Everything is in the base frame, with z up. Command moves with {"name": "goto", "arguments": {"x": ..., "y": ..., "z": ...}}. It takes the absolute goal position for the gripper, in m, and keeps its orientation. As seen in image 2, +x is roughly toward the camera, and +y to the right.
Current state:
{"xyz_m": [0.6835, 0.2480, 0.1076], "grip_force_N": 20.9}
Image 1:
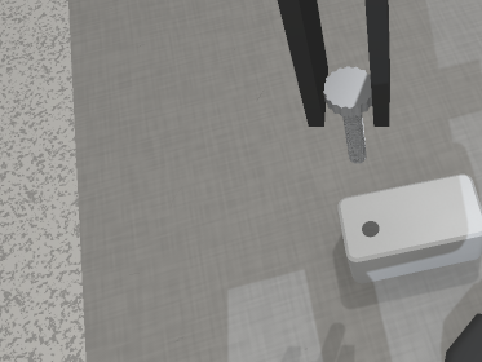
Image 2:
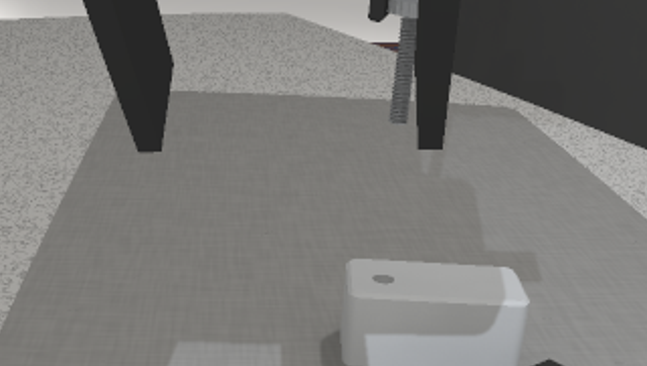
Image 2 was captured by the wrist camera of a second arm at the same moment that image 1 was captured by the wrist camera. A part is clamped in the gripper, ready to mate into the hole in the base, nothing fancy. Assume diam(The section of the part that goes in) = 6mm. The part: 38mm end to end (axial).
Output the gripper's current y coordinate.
0.2480

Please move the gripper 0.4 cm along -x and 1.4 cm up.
{"name": "goto", "arguments": {"x": 0.6795, "y": 0.2480, "z": 0.1216}}
